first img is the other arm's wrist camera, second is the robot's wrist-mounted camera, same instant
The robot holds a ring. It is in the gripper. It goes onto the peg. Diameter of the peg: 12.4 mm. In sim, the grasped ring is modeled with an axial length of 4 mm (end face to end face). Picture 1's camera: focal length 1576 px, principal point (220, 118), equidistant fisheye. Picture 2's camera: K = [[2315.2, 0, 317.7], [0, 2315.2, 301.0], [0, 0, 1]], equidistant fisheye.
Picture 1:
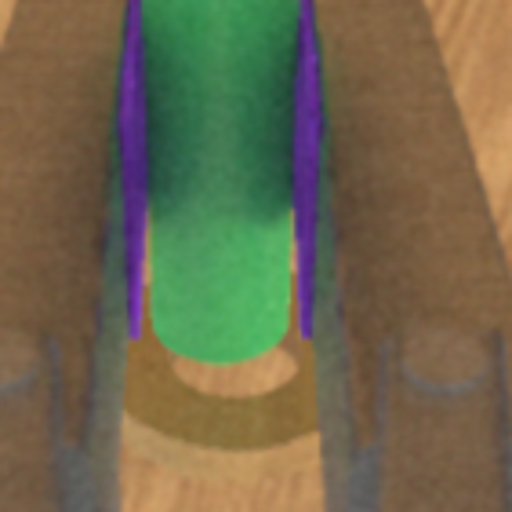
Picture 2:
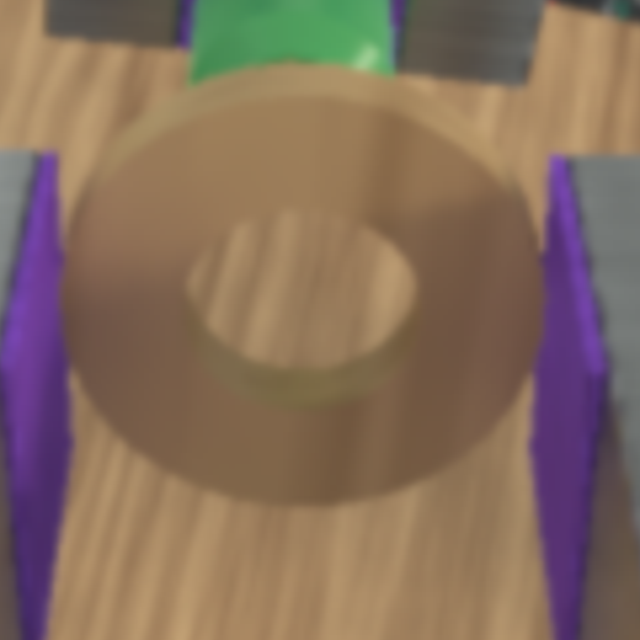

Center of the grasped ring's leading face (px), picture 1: (235, 349)
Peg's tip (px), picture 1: (220, 333)
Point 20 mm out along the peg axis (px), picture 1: (220, 484)
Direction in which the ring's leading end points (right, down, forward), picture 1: [0.00, -0.83, -0.56]
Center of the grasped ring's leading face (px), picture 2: (302, 273)
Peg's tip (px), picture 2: (290, 121)
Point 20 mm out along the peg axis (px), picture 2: (287, 304)
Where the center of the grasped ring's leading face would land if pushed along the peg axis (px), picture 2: (302, 210)
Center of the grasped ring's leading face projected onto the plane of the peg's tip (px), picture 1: (235, 292)
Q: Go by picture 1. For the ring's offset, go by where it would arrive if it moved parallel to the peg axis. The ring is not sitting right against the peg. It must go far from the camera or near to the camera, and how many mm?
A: Near to the camera, by 5.9 mm.
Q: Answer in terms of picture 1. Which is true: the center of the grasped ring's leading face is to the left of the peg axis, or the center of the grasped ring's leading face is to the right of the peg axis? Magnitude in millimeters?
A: 1.4 mm right
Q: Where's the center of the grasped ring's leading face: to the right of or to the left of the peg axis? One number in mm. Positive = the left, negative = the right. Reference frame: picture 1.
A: -1.4
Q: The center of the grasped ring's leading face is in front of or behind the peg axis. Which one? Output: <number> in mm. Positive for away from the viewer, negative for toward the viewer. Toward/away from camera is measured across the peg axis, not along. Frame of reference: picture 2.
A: 6.0
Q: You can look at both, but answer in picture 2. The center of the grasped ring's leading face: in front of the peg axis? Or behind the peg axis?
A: Behind
